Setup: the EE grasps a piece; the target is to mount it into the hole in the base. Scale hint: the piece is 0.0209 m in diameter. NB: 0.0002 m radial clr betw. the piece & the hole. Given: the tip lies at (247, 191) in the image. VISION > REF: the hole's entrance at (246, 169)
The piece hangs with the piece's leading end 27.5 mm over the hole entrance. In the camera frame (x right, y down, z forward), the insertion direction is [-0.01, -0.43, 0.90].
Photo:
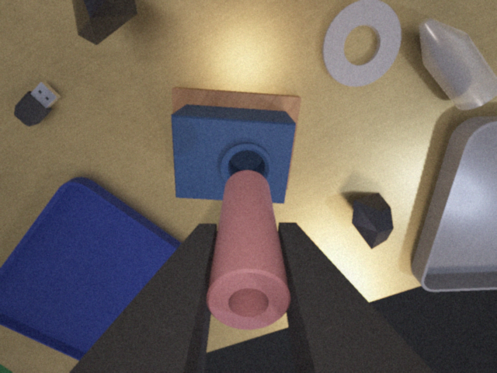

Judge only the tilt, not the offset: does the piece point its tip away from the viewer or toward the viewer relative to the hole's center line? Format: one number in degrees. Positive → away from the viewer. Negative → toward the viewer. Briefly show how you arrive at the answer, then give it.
Tip at (247, 191)
50 mm back along its center line: (248, 267)
If it were straight, that would be at (248, 268)
The difference has a component of 0.4 px toward the viewer
At about 2.65 px/mm, that's 0.4 / 2.65 = 0.2 mm
Its tail end leans asin(0.2 / 50) = 0° that way
Answer: 0
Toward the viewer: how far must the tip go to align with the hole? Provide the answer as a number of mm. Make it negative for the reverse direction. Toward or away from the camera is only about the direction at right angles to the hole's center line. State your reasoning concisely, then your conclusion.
Tip at (247, 191), hole at (246, 169)
Gap along the axis ≈ 27.5 mm
Pushed straight in, it lands at (246, 169)
Its miss has a component of 0.1 px toward the viewer
Scale that way ≈ 1.66 px/mm
Offset = 0.1 / 1.66 = 0.1 mm
Answer: -0.1
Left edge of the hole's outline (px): (227, 169)
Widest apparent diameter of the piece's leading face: 45 px
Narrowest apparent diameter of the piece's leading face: 40 px
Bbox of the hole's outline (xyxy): [227, 151, 265, 186]
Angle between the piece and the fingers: 0°
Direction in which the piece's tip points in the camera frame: [-0.01, -0.43, 0.90]
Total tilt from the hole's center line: 0°
